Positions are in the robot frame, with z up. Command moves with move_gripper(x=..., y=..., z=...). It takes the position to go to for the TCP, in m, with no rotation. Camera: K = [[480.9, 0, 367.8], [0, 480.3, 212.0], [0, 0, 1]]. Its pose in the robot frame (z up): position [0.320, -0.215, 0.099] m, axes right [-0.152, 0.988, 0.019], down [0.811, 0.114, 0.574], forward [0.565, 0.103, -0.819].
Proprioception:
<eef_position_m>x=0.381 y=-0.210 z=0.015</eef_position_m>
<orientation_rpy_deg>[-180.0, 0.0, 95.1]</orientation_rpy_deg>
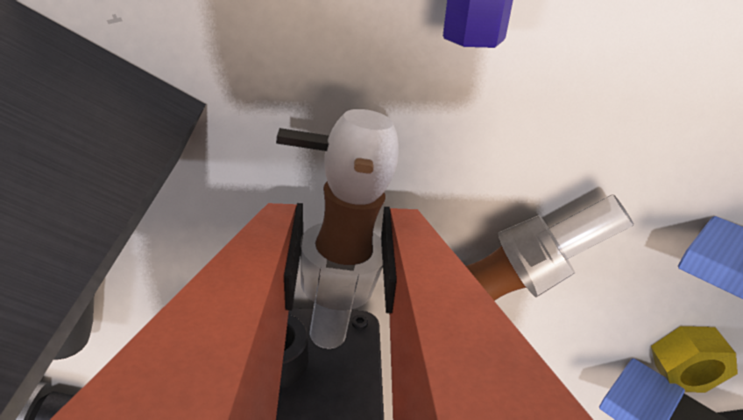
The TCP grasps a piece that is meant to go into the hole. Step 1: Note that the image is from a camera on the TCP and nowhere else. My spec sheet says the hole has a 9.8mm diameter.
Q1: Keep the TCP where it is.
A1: move_gripper(x=0.381, y=-0.210, z=0.015)
